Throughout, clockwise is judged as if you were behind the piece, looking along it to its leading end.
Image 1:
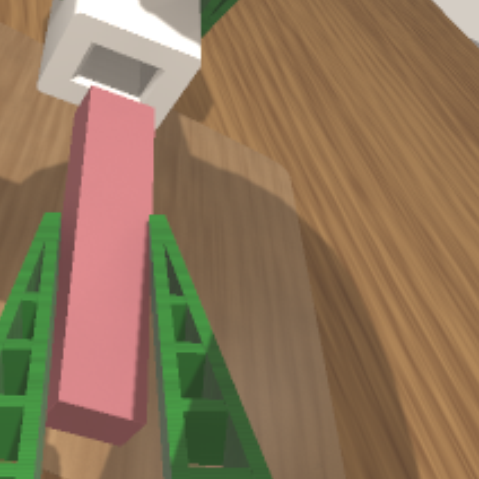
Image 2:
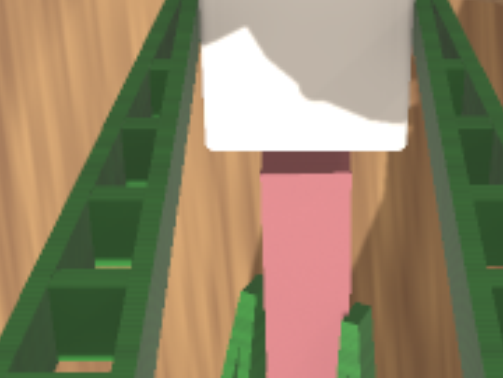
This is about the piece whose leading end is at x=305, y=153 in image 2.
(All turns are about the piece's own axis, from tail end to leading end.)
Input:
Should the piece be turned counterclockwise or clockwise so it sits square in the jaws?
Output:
Counterclockwise
